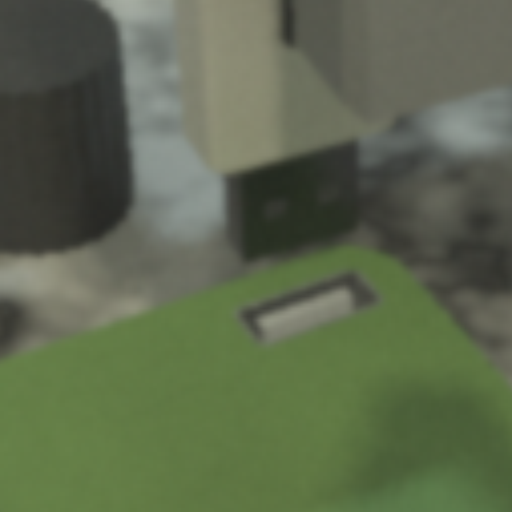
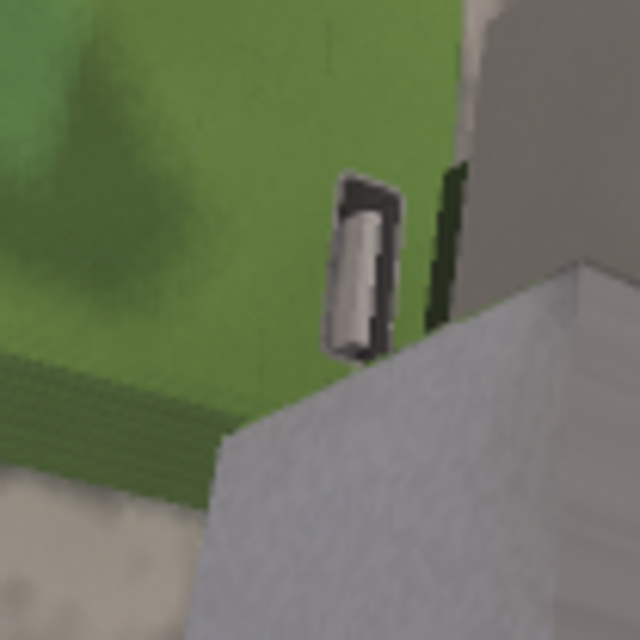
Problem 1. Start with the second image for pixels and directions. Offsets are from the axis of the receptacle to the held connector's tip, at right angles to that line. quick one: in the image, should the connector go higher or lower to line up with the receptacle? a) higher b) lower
a
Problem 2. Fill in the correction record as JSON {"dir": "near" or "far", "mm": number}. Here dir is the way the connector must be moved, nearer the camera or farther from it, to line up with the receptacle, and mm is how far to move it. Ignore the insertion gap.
{"dir": "near", "mm": 3}
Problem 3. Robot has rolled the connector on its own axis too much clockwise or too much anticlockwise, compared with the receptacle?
clockwise
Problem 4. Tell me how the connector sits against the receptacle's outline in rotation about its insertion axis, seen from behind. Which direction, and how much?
Clockwise, 3 degrees
